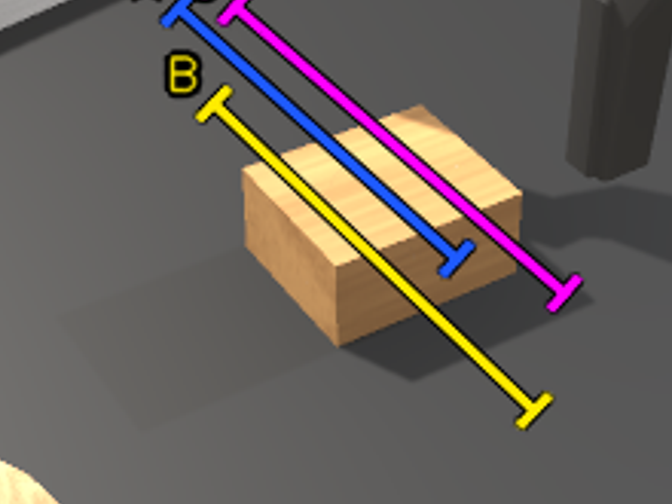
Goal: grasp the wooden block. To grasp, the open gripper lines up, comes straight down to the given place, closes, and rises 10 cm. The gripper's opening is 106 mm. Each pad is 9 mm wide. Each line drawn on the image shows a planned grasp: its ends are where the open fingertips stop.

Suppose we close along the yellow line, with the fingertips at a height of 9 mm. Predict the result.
It's held firmly, and lifts cleanly.
